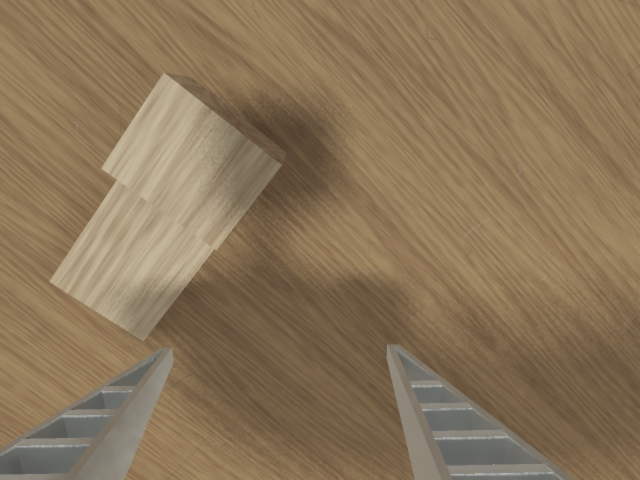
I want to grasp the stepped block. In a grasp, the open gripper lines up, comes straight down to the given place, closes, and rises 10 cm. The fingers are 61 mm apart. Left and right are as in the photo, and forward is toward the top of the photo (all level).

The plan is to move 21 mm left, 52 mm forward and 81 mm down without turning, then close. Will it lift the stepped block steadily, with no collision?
No

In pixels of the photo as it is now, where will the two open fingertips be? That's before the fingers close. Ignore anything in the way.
[168, 142] and [313, 141]

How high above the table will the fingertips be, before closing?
17 mm

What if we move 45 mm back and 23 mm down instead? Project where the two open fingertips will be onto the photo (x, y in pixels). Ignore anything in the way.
[204, 428] and [371, 425]

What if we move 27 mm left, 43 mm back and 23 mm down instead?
[130, 423] and [298, 420]

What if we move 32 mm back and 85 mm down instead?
[231, 315] and [356, 313]

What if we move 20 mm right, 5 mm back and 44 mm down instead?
[260, 301] and [419, 298]

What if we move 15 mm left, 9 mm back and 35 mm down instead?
[162, 322] and [329, 320]

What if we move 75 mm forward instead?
[142, 71] and [403, 69]

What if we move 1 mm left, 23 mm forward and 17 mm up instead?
[136, 309] and [399, 305]
